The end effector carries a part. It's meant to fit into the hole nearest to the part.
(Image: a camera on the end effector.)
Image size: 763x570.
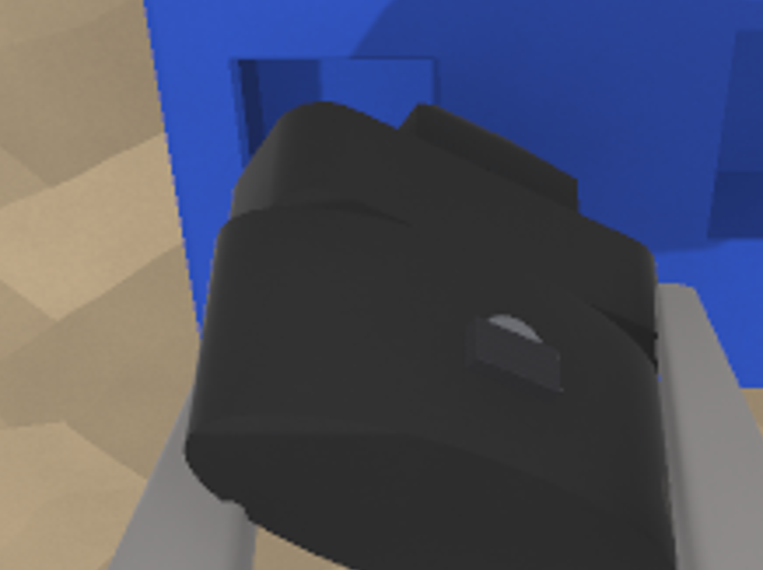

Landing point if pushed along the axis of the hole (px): [450, 141]
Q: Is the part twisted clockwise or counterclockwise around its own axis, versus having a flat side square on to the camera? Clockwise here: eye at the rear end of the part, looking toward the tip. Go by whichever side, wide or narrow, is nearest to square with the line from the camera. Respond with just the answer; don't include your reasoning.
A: Clockwise
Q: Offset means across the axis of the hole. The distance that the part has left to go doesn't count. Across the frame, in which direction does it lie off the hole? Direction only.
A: right
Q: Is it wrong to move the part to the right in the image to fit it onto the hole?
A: Yes
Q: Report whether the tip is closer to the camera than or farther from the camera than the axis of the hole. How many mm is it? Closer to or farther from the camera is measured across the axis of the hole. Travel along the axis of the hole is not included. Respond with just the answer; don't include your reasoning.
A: Closer, 0.9 mm
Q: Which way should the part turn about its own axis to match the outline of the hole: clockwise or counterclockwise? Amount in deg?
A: Counterclockwise, 31.7°
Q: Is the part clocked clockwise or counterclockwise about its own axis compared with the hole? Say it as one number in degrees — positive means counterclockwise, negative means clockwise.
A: -31.7
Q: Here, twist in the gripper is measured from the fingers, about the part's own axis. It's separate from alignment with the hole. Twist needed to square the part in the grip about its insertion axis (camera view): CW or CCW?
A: CCW
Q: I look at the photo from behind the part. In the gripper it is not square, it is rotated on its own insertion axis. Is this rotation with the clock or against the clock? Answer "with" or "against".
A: with
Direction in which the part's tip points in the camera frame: [0.00, -0.74, 0.68]
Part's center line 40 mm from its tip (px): [447, 441]
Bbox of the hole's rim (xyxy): [237, 63, 434, 213]
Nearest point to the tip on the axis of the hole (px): [339, 152]
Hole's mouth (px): [340, 141]
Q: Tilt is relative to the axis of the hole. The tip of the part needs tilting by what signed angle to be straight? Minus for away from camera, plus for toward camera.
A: -3.4°
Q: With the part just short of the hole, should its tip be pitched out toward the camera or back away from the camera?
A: Back away from the camera
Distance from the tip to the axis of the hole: 12.1 mm
